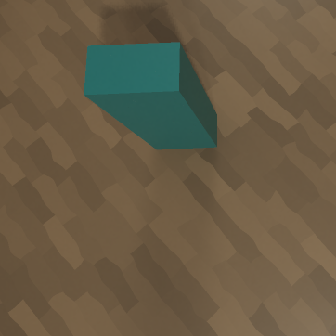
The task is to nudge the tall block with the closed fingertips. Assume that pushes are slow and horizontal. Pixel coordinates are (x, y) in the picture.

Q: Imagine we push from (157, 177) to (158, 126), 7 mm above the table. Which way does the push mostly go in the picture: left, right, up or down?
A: up

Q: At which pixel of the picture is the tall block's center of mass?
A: (165, 107)

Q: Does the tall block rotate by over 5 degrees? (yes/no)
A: yes
